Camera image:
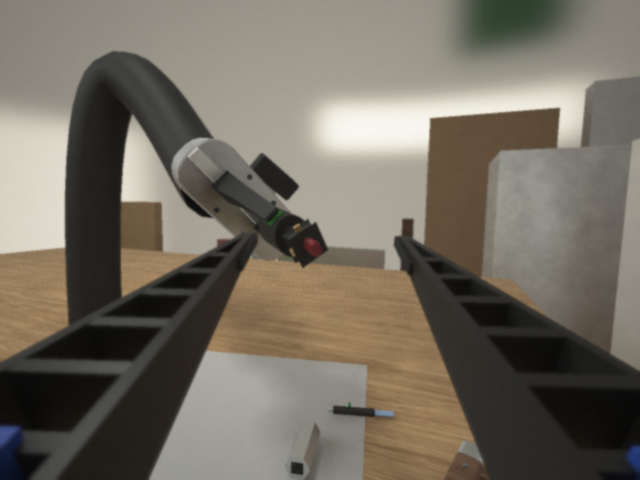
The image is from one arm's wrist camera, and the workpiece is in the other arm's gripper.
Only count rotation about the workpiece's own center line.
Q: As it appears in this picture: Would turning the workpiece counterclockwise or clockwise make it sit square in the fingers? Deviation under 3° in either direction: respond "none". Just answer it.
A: counterclockwise

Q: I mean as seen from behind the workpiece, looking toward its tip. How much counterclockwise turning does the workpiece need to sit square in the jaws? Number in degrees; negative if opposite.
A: -16

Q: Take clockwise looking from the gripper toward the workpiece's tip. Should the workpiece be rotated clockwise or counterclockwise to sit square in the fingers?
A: clockwise

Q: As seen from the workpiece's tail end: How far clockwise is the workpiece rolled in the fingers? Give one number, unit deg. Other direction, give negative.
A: -16
